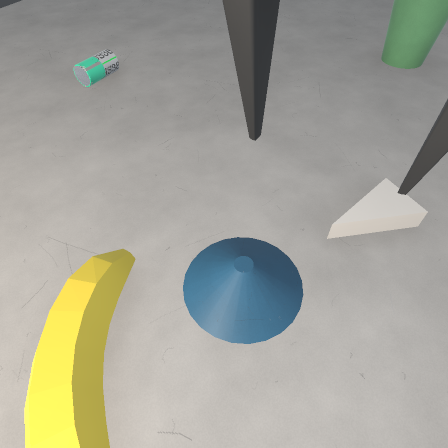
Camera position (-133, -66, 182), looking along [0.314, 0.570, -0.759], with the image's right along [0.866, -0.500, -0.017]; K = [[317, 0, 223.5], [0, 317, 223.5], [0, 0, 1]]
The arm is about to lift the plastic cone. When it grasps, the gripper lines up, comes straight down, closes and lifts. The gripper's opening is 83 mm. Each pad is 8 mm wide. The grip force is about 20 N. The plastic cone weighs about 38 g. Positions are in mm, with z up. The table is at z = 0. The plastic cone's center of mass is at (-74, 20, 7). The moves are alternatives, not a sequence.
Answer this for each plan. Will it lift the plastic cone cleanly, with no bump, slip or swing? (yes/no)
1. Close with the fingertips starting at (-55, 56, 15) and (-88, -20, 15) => no
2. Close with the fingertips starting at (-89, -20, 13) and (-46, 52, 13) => no
